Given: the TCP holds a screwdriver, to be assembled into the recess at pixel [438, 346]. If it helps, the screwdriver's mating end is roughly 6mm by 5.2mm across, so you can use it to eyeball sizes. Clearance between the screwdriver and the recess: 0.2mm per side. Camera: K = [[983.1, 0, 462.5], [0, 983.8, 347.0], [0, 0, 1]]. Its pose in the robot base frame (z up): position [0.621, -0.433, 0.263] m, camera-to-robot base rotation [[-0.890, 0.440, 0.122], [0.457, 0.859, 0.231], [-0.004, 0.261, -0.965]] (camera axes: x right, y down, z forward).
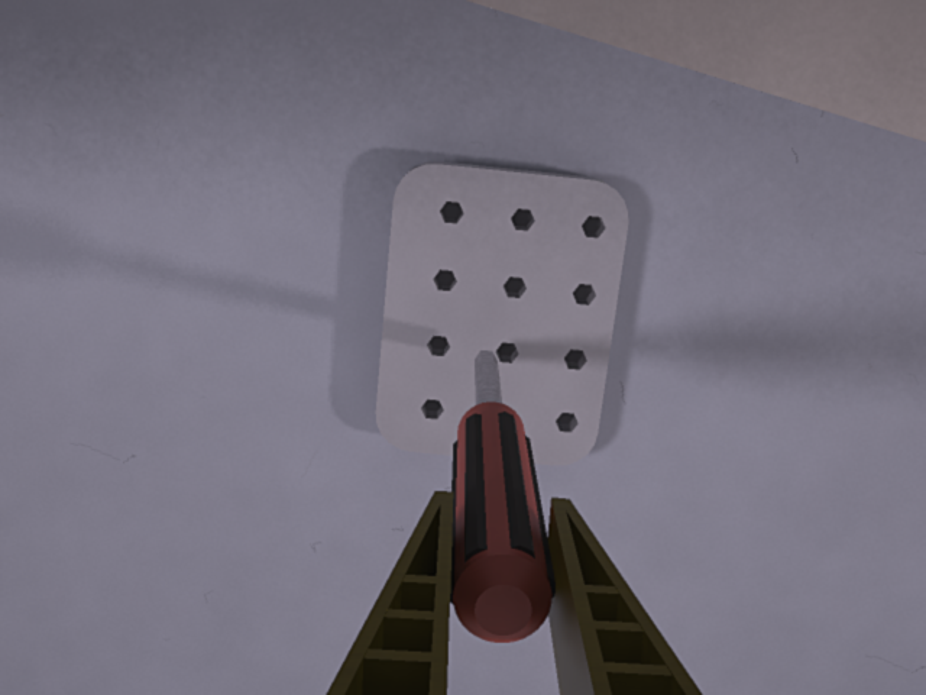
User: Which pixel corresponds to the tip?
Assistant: (485, 360)
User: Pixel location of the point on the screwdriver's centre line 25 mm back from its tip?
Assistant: (487, 389)
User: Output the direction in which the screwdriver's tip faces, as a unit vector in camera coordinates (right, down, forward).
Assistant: [0.00, -0.26, 0.97]
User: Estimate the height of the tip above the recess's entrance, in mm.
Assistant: 9.7
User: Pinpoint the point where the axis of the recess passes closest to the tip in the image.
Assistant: (437, 355)
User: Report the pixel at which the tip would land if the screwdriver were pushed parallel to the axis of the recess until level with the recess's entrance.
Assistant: (485, 350)
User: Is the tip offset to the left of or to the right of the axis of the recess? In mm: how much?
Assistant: 12.5 mm right
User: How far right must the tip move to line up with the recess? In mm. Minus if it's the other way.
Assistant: -12.5
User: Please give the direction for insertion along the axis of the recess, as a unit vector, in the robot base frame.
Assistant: [0.00, 0.00, -1.00]
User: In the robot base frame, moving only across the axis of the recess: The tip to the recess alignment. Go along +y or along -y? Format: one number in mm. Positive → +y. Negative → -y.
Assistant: -6.7
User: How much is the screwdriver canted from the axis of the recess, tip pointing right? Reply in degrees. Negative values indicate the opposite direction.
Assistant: 0
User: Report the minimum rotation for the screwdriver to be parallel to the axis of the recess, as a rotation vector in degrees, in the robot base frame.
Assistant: [0, 0, 0]
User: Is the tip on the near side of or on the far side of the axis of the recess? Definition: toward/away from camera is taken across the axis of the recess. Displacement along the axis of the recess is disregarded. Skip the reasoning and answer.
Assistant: Far side
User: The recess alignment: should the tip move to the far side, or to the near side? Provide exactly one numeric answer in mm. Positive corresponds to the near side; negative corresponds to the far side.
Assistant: 0.9
